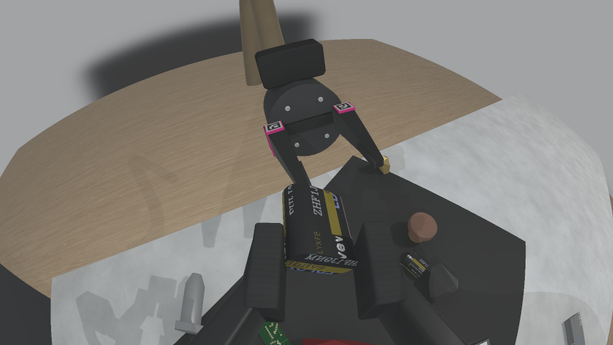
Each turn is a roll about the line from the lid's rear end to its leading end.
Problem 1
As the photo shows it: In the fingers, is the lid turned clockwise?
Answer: Yes

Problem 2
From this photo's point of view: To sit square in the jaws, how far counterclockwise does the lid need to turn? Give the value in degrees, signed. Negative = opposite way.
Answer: 31

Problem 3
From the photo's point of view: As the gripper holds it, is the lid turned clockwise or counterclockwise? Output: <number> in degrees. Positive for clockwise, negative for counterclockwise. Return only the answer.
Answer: 31

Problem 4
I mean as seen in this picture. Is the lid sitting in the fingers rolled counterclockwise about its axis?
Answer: No
